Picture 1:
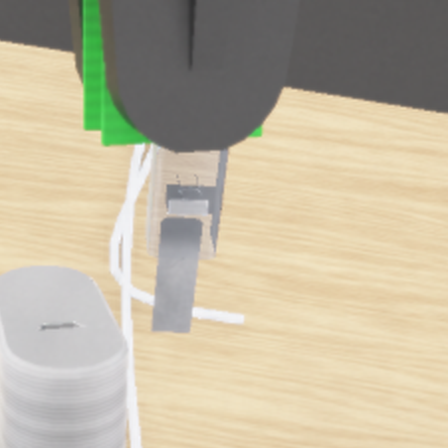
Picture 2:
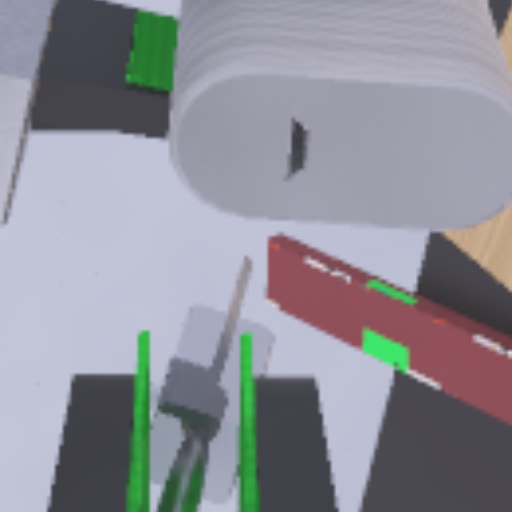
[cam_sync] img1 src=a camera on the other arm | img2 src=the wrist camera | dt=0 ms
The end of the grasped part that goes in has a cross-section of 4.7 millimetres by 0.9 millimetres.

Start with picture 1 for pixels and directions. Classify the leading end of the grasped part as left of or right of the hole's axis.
Right
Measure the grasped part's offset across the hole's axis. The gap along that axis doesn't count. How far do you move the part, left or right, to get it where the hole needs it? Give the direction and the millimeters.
13.5 mm left
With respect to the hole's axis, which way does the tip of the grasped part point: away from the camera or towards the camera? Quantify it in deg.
Away, 8°
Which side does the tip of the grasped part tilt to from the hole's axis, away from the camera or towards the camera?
Away
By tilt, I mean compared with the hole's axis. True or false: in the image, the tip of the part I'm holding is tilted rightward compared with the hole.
False
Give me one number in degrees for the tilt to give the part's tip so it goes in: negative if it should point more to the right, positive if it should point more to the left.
-2°
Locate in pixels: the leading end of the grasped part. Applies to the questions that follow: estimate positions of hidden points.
[170, 330]
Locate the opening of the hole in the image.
[59, 325]
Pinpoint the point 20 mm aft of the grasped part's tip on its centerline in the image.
[185, 181]
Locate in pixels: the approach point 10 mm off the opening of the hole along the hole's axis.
[60, 250]
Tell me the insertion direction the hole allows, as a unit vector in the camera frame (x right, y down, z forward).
[0.00, 0.94, 0.34]
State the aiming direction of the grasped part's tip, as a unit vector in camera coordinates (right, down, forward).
[-0.02, 0.88, 0.47]
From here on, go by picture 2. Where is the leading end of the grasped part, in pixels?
[243, 276]
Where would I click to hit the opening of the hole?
[299, 150]
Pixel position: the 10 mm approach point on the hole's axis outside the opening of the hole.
[302, 207]
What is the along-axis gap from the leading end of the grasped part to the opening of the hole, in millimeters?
0.2 mm
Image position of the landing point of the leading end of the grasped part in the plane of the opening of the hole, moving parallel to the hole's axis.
[243, 274]
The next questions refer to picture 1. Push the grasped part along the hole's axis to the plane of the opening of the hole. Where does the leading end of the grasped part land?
[170, 332]
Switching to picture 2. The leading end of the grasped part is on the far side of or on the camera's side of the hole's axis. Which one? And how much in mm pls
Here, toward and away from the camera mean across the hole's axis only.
Far side, 12.5 mm
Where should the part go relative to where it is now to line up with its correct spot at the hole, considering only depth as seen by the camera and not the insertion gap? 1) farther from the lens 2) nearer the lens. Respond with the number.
2
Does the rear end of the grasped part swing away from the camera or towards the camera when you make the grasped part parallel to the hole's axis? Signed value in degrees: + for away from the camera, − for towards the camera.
1
